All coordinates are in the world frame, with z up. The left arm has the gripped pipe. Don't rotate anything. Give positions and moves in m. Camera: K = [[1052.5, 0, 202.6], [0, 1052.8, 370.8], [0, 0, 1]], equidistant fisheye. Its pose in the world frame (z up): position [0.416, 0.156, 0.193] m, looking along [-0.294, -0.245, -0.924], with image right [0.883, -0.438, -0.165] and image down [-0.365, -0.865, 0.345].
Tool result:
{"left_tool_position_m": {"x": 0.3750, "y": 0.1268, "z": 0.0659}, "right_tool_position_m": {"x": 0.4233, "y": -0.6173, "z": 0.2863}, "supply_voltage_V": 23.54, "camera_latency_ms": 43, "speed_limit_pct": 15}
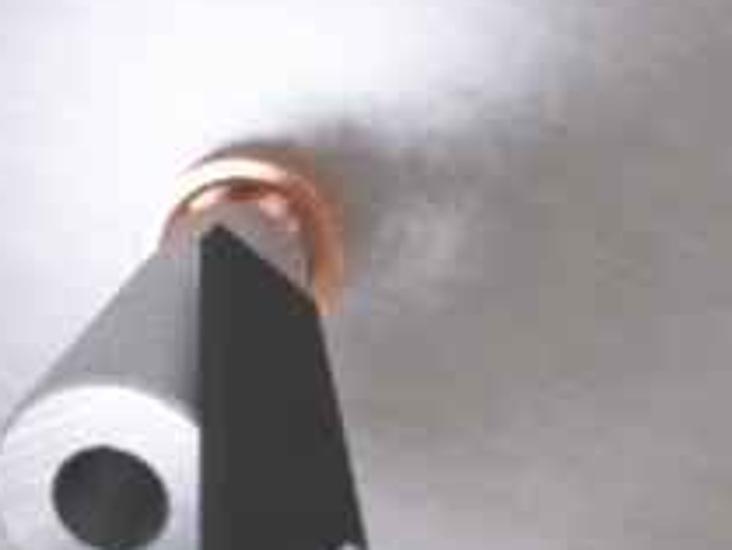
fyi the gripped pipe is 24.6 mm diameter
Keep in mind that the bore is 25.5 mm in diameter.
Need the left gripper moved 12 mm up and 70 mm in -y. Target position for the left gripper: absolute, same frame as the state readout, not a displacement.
{"x": 0.3750, "y": 0.0568, "z": 0.0779}
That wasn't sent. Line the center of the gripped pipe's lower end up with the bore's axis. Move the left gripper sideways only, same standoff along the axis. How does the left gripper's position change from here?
{"x": 0.0000, "y": 0.0000, "z": 0.0000}
